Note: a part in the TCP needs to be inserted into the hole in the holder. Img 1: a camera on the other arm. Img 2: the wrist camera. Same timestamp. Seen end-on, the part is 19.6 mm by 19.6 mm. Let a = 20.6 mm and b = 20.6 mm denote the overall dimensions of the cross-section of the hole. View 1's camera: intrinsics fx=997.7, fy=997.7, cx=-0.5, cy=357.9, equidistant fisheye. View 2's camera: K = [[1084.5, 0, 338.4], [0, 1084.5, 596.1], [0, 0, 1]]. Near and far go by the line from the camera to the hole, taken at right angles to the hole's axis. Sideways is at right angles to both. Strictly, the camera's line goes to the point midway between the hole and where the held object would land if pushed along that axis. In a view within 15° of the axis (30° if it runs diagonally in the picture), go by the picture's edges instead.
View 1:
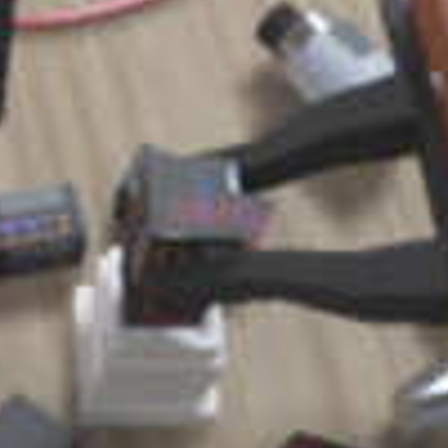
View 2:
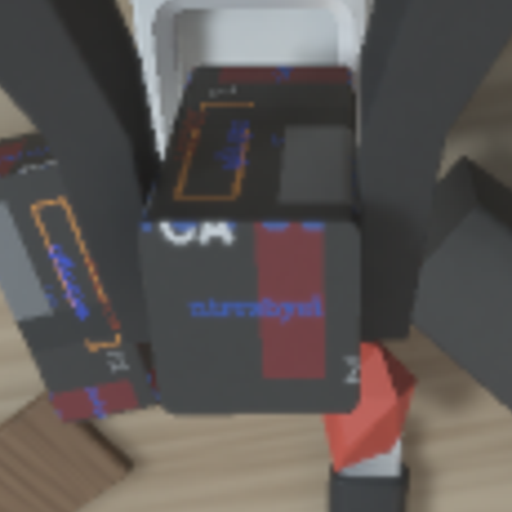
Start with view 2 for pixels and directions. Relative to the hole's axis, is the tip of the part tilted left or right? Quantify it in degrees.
Right, 0.7°

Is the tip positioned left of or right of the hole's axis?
Right

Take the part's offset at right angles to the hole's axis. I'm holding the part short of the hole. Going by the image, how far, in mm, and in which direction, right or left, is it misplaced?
2.8 mm, right

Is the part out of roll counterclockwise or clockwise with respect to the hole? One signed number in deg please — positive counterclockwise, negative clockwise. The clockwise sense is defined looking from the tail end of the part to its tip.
0.0

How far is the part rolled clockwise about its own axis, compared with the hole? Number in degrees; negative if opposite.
0.0

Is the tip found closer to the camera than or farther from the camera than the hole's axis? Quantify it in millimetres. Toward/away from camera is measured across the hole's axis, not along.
Farther, 2.6 mm

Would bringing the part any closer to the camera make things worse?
No
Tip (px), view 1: (160, 292)
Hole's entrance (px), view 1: (166, 297)
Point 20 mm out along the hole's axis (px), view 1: (180, 261)
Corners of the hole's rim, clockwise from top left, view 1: (123, 260), (202, 261), (209, 335), (128, 335)
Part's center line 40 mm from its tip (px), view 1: (190, 208)
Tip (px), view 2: (274, 149)
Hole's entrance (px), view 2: (257, 102)
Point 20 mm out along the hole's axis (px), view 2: (249, 161)
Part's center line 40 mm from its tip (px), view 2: (257, 300)
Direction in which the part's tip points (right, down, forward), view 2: [0.00, -0.67, 0.75]
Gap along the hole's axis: 8.1 mm
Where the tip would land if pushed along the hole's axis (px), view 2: (276, 127)
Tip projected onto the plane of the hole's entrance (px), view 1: (155, 305)

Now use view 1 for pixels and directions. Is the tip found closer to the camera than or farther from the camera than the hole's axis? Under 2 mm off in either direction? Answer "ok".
Closer
